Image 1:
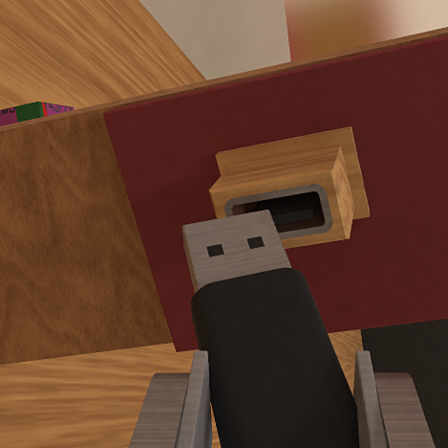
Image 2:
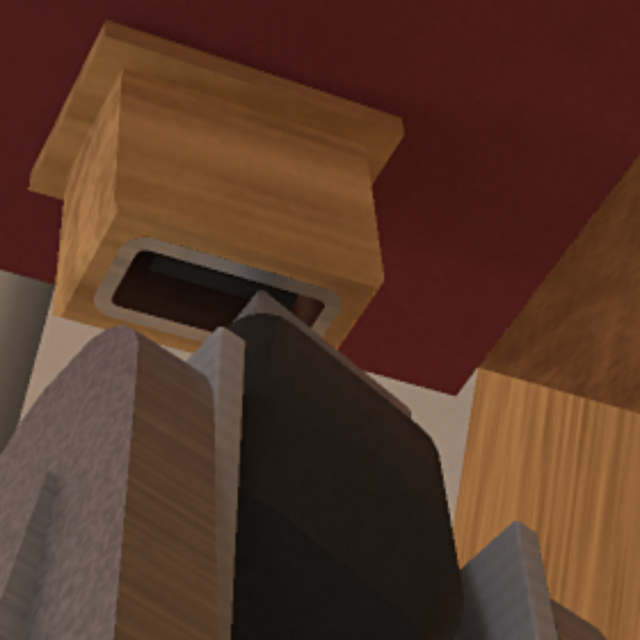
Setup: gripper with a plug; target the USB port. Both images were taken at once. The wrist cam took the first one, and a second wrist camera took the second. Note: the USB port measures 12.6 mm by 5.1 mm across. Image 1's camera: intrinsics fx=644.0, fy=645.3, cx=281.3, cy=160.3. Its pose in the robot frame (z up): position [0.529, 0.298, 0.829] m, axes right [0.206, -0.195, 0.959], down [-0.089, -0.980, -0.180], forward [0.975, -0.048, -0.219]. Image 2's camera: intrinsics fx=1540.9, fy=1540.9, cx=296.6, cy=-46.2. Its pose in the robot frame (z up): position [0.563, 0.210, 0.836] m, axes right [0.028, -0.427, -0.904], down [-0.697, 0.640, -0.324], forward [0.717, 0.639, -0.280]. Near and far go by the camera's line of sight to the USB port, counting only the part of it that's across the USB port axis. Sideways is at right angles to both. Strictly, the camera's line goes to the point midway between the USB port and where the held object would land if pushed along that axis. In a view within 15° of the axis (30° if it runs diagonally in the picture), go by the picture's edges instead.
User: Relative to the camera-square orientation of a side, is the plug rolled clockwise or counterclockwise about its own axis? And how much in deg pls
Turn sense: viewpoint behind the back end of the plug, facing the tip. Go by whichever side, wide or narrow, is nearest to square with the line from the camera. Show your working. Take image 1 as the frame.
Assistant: Across its tip, its midline runs from (182, 235) to (268, 219)
Square to the camera, that would run from (183, 241) to (268, 214)
So it's rolled about 11° clockwise
Final answer: 11° clockwise
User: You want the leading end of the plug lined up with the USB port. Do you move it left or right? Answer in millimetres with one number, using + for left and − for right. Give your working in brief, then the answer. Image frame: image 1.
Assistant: Tip at (226, 227), USB port at (278, 215)
Gap along the axis ≈ 3.3 mm
Pushed straight in, it lands at (232, 218)
Its miss has a component of 38.4 px left
Scale that way ≈ 7.13 px/mm
Offset = 38.4 / 7.13 = 5.4 mm
Final answer: -5.4
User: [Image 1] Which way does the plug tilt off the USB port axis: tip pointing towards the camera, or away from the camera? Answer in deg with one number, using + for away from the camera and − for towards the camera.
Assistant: -10
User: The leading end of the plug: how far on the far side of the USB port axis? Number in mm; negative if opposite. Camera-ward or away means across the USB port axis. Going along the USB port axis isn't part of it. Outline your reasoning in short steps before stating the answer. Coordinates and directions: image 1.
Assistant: Image 1: tip at (226, 227), USB port at (278, 215)
Image 2: tip at (314, 376), USB port at (218, 302)
Let g be the gap along the axis, d the offset away from image 1's camera, and s the offset to the right in image 1
s ≈ -5.4 mm
In image 1 it looks 4.5 mm out along the axis: 0.4 g + 0.92 d + 0.07 s = 4.5
In image 2 it looks 4.7 mm out along the axis: 0.73 g - 0.28 d - 0.63 s = 4.7
Solving: g = 3.3 mm, d = 3.9 mm
Final answer: 3.9
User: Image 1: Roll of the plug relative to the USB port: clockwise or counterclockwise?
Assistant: clockwise
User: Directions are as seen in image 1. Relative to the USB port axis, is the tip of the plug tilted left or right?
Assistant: left
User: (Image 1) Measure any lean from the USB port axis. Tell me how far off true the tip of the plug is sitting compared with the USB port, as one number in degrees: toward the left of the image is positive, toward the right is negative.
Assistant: 34°
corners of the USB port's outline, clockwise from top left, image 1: (230, 205), (318, 190), (326, 225), (239, 239)
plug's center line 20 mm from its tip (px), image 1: (264, 350)
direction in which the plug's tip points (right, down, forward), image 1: [-0.28, -0.62, 0.73]
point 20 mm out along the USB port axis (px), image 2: (224, 592)
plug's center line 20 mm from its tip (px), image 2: (303, 483)
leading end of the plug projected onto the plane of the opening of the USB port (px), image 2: (310, 336)
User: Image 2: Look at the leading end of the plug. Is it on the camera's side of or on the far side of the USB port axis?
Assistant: far side
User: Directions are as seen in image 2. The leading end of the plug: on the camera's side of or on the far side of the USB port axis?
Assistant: far side
